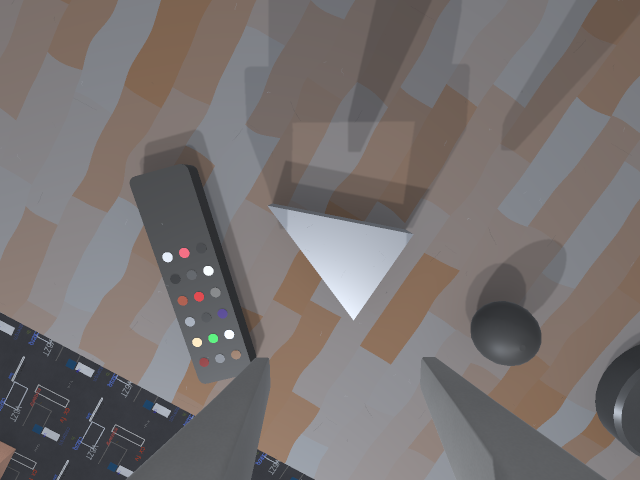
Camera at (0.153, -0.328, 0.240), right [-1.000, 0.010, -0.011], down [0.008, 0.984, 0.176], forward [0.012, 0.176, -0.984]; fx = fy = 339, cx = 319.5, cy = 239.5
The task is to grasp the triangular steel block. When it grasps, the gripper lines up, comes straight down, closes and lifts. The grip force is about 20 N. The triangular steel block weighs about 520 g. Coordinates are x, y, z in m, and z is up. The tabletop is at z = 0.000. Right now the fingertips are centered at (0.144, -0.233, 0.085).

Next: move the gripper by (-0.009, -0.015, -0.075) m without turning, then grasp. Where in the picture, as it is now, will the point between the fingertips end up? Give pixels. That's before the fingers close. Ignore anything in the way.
(351, 293)

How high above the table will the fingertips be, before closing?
0.010 m

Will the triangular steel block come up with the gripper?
No

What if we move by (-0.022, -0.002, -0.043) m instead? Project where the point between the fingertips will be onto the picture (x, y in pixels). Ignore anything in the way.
(375, 329)

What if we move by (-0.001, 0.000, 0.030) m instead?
(351, 412)
